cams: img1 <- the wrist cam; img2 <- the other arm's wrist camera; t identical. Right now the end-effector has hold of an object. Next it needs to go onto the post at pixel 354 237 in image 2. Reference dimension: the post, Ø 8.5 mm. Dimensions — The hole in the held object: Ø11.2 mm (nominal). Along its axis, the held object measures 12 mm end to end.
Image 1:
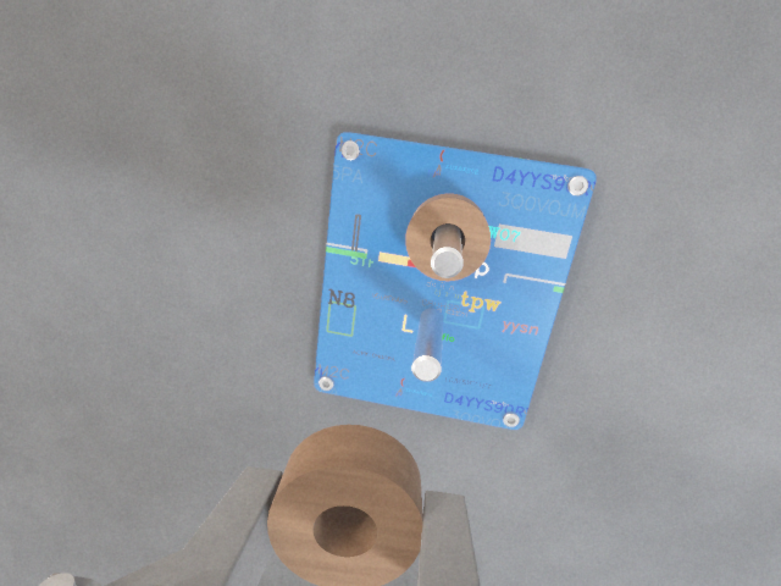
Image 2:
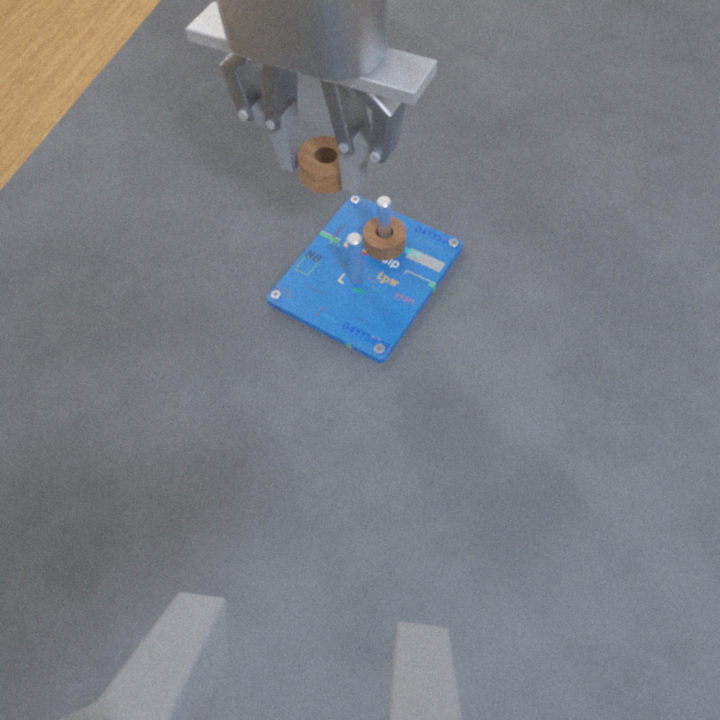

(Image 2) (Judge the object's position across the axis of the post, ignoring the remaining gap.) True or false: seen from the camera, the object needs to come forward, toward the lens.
True
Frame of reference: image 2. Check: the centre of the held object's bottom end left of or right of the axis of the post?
Left
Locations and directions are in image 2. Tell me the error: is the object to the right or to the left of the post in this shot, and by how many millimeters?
To the left, 11 millimeters
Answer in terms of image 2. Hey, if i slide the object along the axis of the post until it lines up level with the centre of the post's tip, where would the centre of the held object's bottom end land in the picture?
(333, 233)
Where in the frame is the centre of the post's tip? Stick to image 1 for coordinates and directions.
(426, 370)
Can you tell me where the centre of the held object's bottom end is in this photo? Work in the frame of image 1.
(352, 482)
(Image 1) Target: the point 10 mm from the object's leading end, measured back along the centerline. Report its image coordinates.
(346, 522)
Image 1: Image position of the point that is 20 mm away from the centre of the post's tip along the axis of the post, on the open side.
(422, 410)
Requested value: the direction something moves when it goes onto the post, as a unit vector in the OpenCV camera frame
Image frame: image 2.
[0.05, 0.48, 0.87]
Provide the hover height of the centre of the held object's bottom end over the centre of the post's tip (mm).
44 mm
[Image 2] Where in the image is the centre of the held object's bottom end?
(325, 174)
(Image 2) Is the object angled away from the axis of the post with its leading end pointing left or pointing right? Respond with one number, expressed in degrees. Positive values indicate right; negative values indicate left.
-6
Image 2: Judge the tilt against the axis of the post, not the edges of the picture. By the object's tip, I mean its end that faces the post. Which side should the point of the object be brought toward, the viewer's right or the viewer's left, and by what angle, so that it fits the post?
The viewer's right, 6°
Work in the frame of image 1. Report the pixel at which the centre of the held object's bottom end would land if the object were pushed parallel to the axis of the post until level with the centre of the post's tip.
(384, 372)
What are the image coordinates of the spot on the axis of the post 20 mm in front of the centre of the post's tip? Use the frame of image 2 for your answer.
(351, 212)
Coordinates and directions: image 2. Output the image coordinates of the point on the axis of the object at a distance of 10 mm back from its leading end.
(325, 158)
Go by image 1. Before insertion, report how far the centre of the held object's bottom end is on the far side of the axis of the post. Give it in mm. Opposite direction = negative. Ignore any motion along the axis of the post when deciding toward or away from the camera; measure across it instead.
+3
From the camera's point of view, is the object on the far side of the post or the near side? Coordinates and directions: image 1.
The far side
